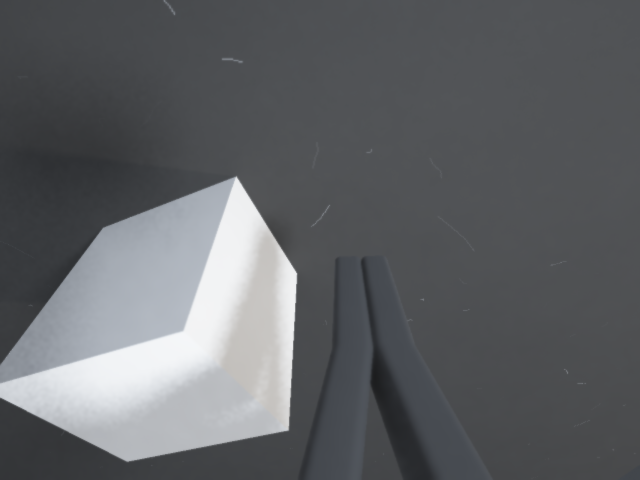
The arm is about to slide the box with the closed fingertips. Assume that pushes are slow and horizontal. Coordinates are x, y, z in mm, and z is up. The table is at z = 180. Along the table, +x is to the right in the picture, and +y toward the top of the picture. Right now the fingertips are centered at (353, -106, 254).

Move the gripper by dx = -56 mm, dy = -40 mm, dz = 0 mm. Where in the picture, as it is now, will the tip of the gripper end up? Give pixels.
(200, 356)

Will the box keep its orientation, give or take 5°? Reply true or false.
true

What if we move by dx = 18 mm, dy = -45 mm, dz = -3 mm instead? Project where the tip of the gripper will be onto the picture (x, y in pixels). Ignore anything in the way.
(397, 354)

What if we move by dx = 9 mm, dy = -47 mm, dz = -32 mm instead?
(364, 301)

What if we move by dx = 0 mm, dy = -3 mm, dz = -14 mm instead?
(354, 257)
